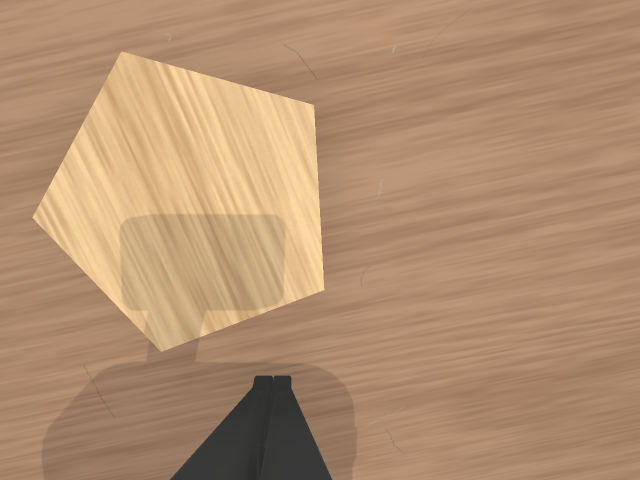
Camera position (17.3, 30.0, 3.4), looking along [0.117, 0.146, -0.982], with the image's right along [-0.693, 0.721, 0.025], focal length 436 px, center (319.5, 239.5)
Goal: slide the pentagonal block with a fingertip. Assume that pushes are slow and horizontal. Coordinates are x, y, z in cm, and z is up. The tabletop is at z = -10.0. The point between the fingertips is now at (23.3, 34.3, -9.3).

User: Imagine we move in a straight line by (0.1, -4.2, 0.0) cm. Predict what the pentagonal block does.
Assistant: It slides, and turns clockwise by about 20° (seen from above).

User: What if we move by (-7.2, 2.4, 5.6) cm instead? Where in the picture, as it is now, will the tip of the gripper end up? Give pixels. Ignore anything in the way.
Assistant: (625, 372)

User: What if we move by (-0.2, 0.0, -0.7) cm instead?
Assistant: (279, 377)
